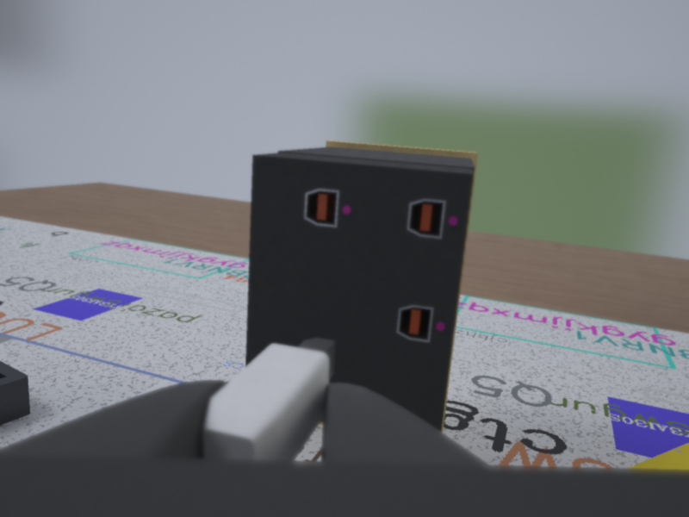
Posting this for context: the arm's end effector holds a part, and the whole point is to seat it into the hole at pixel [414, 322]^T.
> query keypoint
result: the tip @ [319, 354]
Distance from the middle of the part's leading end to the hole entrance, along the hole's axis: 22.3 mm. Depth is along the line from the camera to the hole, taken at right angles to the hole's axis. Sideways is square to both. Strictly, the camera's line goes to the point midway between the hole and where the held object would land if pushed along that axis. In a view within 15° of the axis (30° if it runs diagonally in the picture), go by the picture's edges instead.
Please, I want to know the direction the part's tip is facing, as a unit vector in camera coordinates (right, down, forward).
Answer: [0.31, -0.26, 0.92]
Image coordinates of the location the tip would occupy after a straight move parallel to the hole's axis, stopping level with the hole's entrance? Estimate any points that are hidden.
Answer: [340, 322]
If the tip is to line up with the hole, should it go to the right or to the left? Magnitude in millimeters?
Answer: 17 mm right
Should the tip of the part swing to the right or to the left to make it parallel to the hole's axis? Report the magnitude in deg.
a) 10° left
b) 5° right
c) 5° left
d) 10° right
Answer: c
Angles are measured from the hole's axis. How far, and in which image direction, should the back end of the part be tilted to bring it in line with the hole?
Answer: 5° to the right
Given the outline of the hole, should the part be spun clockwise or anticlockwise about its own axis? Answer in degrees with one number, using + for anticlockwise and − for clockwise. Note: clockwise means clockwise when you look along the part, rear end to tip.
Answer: -1
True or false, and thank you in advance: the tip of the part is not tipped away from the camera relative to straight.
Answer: True
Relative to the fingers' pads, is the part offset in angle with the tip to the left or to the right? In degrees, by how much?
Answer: 19° right
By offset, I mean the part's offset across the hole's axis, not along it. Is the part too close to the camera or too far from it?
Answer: Too far
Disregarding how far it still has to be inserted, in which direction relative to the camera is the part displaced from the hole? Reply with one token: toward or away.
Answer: away
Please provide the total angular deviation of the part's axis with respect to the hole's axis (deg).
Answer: 7
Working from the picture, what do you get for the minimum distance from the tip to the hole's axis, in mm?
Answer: 19
